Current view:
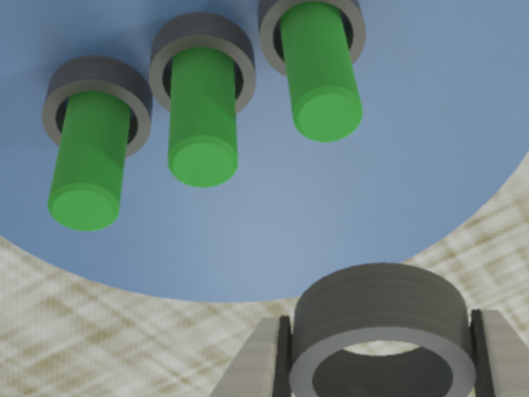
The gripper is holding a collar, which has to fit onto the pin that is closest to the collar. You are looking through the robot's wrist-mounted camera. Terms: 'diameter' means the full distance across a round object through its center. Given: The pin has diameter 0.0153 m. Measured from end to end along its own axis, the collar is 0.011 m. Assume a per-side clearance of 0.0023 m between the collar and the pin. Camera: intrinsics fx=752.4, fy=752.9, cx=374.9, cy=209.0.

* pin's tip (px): (328, 118)
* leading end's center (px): (380, 317)
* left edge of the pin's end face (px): (299, 124)
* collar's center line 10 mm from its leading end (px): (382, 375)
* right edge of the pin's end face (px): (358, 112)
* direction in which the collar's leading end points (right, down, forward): [-0.02, -0.71, 0.71]
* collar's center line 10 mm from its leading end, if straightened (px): (392, 374)
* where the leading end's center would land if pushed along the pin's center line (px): (332, 85)
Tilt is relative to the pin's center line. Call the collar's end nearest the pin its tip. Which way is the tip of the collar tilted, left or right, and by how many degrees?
Right, 8 degrees
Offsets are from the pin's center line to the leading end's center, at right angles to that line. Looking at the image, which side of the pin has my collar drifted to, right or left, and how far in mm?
Right, 2.2 mm
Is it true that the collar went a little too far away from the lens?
No
